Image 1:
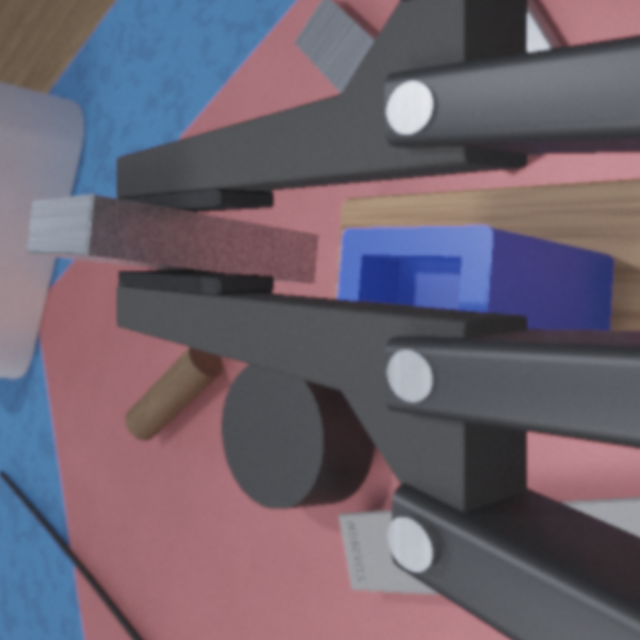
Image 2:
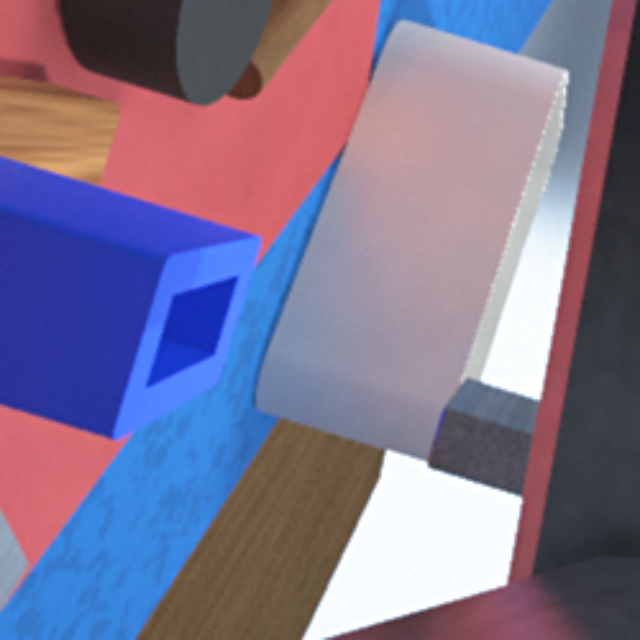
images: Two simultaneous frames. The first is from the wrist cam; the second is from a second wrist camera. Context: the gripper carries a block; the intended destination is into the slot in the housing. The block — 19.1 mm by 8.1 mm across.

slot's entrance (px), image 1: (405, 285)
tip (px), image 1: (276, 258)
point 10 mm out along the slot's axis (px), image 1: (372, 281)
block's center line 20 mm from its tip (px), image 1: (185, 244)
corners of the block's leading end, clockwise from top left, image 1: (242, 235), (320, 234), (316, 284), (238, 279)
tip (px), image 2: (446, 419)
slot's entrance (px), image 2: (195, 327)
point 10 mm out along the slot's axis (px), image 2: (266, 349)
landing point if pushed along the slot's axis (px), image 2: (190, 339)
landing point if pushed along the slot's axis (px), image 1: (410, 277)
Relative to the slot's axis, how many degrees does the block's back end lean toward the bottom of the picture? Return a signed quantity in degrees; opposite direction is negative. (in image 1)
0
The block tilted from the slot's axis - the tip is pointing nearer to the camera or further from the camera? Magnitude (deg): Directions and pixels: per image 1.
0 deg
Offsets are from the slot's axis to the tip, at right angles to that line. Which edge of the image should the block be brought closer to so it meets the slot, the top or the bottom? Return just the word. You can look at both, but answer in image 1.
bottom
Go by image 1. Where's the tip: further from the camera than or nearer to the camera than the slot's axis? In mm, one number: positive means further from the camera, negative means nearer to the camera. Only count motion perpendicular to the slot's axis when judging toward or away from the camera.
-0.7
